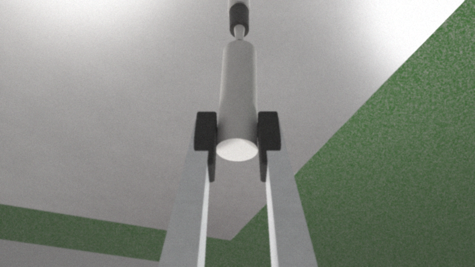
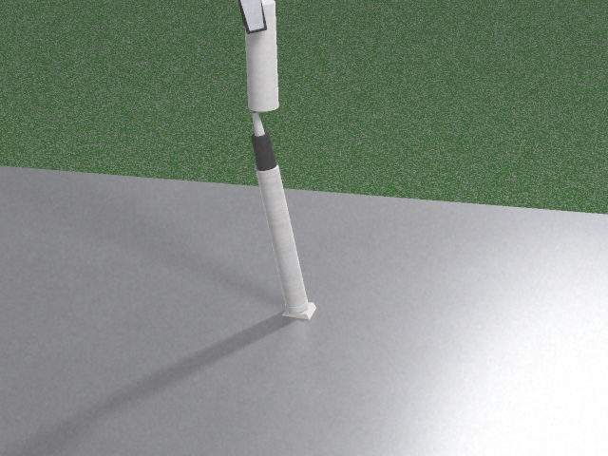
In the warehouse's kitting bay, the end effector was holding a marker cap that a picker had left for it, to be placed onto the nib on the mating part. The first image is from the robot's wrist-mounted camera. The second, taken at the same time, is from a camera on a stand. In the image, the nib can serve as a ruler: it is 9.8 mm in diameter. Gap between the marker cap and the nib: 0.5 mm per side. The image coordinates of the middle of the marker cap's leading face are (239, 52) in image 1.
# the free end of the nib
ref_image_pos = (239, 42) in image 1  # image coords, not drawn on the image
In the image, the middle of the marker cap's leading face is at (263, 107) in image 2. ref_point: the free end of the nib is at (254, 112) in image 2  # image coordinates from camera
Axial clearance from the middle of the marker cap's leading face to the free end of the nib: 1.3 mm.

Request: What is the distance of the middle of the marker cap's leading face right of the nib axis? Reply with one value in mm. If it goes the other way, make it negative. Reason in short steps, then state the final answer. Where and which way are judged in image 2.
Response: Leading end at (263, 107), nib at (254, 112)
Gap along the axis ≈ 1.3 mm
Pushed straight on, it lands at (264, 110)
Its miss has a component of 9.4 px right
Scale that way ≈ 2.11 px/mm
Offset = 9.4 / 2.11 = 4.5 mm
Final answer: +4.5
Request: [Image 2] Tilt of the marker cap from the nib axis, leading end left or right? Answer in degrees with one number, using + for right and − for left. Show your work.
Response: Leading end at (263, 107)
30 mm back along its center line: (261, 45)
If it were straight, that would be at (250, 46)
The difference has a component of 10.7 px right
At about 2.15 px/mm, that's 10.7 / 2.15 = 5.0 mm
Its tail end leans asin(5.0 / 30) = 10° that way, so its leading end points left
Final answer: -10
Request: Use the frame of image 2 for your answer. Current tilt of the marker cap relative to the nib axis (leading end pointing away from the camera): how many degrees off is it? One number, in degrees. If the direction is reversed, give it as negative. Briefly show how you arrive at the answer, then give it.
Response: Leading end at (263, 107)
30 mm back along its center line: (261, 45)
If it were straight, that would be at (250, 46)
The difference has a component of 0.3 px towards the camera
At about 0.46 px/mm, that's 0.3 / 0.46 = 0.7 mm
Its tail end leans asin(0.7 / 30) = 1° that way, so its leading end points away from the camera
Final answer: +1
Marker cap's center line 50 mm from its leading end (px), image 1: (236, 149)
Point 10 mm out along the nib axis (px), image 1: (239, 54)
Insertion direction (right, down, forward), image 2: [0.19, 0.92, 0.35]
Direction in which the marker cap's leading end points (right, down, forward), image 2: [0.03, 0.93, 0.37]
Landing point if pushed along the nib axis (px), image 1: (239, 51)
